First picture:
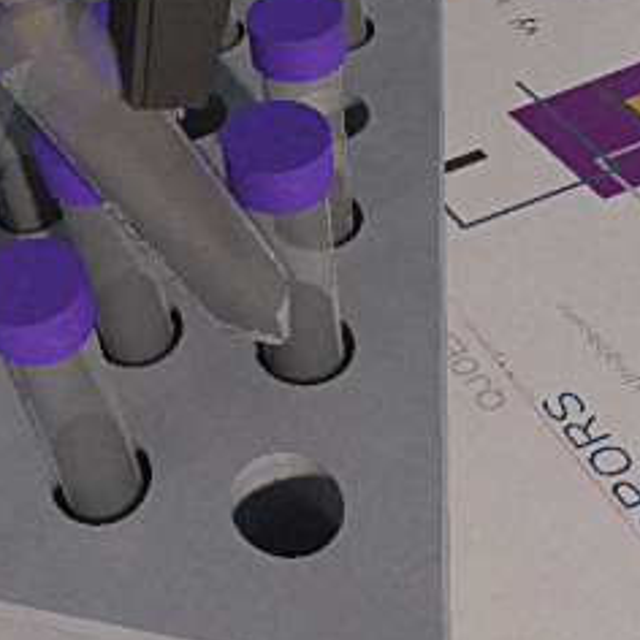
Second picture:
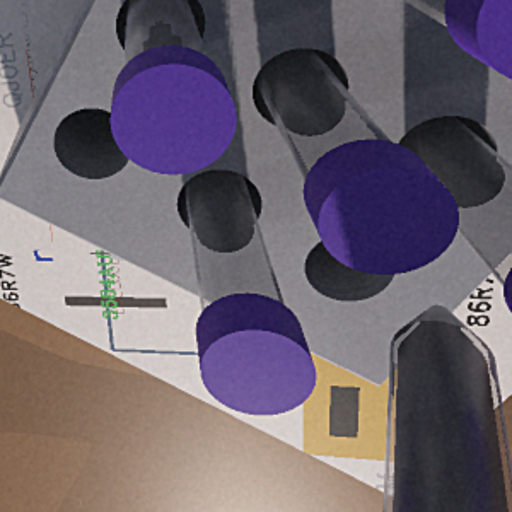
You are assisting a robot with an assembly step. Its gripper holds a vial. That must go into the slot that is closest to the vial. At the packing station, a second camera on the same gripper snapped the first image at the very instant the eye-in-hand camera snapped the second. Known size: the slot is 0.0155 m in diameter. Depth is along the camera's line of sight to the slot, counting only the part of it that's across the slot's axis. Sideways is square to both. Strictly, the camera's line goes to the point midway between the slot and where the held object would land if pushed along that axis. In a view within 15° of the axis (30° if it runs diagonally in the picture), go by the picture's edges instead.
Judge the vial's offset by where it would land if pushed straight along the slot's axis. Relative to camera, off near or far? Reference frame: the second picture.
Near

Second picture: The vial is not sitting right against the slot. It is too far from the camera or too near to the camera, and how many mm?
Too near to the camera, by 5.5 mm.

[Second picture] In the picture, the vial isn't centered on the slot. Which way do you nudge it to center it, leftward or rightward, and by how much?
Leftward, 8.7 mm

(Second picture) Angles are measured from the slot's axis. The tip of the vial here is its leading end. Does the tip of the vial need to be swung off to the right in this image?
No.

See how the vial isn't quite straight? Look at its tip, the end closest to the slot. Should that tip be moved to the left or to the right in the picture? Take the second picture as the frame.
Left

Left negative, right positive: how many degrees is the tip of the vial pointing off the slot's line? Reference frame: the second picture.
16°
